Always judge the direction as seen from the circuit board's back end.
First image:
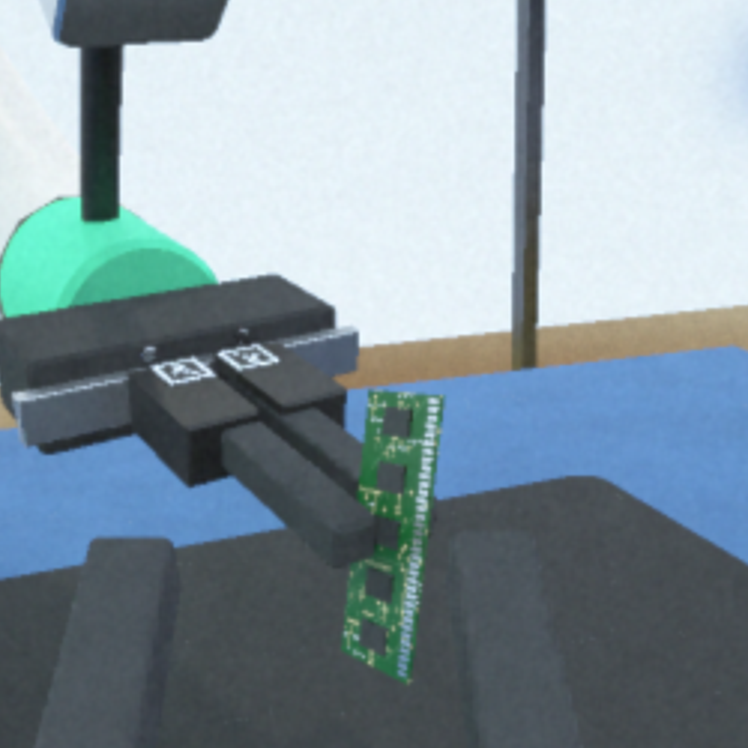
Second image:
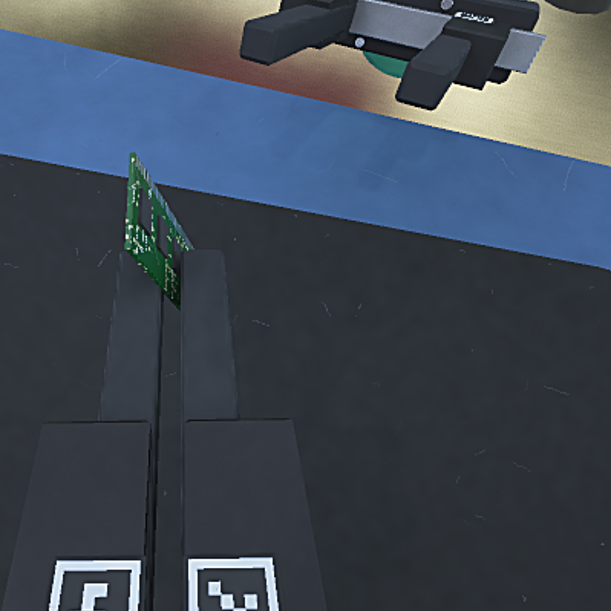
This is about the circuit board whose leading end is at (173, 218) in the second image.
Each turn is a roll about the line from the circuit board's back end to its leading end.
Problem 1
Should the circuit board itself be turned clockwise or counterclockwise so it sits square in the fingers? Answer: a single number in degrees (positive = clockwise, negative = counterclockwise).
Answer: +16.6

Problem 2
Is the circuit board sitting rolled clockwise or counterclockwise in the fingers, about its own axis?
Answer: counterclockwise

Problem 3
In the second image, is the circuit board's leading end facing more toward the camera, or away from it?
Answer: away
